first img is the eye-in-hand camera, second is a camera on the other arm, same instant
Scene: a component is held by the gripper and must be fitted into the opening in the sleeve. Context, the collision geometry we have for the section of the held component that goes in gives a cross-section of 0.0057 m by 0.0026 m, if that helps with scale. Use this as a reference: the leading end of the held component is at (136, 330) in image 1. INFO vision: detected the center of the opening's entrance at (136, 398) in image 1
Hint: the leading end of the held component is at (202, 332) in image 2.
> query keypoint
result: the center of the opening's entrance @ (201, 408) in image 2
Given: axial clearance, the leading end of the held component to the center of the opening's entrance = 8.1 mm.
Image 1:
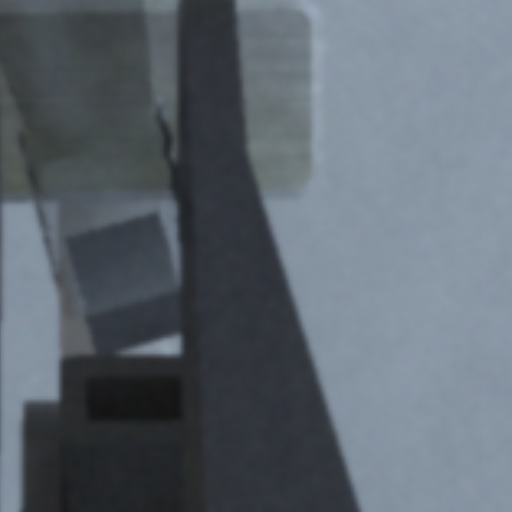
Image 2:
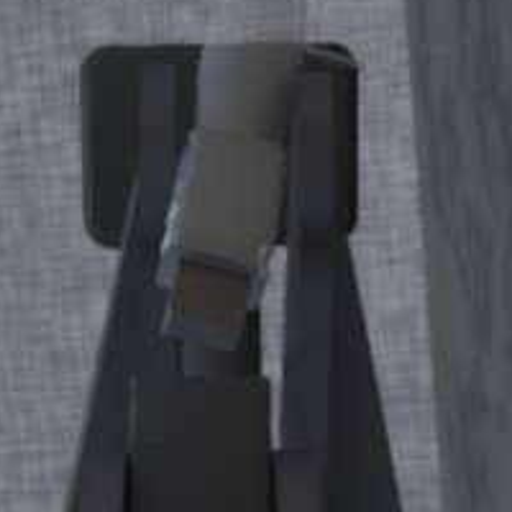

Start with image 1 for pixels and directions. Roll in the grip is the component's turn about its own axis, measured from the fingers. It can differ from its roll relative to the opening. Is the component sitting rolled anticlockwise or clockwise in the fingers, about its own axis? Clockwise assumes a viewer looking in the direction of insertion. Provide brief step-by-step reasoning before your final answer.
Across its leading end, its midline runs from (92, 343) to (181, 317)
Square in the fingers, that would run from (90, 334) to (183, 326)
So it's rolled about 14° anticlockwise
Final answer: anticlockwise
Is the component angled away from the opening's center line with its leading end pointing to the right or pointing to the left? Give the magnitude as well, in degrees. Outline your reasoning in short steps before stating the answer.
Leading end at (136, 330)
20 mm back along its center line: (89, 114)
If it were straight, that would be at (137, 124)
The difference has a component of 48.0 px to the left
At about 18.02 px/mm, that's 48.0 / 18.02 = 2.7 mm
Its tail end leans asin(2.7 / 20) = 8° that way, so its leading end points to the right
Final answer: right, 8°
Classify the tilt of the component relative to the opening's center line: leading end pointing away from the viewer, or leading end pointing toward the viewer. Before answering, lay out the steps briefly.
If it were straight, the component would be seen about 35° from end-on
It's seen about 38° from end-on
Its tail end leans 38 - 35 = 3° away from the viewer, so its leading end points toward the viewer
Final answer: toward
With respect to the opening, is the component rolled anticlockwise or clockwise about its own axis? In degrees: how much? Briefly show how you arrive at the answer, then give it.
Across its leading end, its midline runs from (92, 343) to (181, 317)
Matched to the opening, that would run from (90, 334) to (183, 326)
So it's rolled about 14° anticlockwise
Final answer: anticlockwise, 14°
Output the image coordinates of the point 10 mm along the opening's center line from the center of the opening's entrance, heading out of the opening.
(137, 308)
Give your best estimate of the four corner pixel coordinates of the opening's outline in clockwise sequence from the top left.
(85, 376), (187, 375), (188, 420), (85, 421)
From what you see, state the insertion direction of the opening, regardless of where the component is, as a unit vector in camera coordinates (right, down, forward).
[0.02, 0.62, 0.78]
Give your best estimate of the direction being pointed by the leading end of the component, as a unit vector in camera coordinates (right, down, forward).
[0.15, 0.65, 0.74]
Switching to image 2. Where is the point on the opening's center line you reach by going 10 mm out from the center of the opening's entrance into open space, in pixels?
(202, 311)
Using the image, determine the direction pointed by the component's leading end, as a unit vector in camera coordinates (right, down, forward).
[-0.14, 0.78, -0.61]
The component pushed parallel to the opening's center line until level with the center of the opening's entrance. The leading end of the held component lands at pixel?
(201, 411)
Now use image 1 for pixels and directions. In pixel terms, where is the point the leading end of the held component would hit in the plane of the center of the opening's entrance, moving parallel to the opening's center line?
(136, 402)
